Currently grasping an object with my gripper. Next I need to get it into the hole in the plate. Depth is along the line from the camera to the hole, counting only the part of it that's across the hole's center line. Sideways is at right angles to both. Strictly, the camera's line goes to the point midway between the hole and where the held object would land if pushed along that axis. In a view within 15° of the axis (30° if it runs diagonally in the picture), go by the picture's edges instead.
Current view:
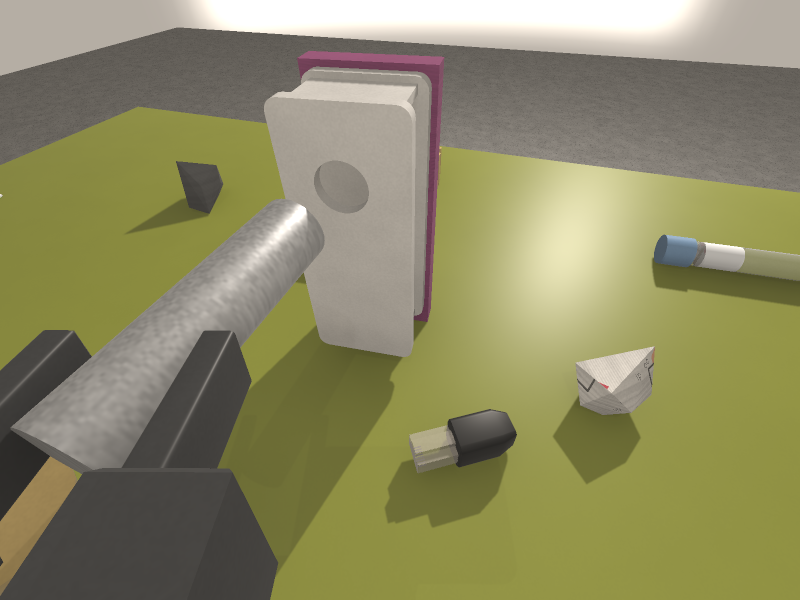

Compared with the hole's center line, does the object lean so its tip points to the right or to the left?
Right
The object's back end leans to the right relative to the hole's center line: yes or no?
No
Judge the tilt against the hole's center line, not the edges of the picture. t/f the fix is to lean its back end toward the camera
true
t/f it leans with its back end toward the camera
false
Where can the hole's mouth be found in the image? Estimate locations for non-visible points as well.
[341, 188]
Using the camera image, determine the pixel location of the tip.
[294, 229]
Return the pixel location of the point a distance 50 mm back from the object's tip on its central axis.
[137, 389]
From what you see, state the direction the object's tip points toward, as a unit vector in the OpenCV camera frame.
[0.35, -0.66, 0.66]
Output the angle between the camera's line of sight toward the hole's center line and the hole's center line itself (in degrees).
36°
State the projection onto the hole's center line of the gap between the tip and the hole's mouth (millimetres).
26 mm
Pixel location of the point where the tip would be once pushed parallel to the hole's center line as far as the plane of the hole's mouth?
[330, 180]
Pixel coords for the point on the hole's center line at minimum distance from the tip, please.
[307, 237]
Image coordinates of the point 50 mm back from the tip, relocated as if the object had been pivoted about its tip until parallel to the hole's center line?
[169, 398]
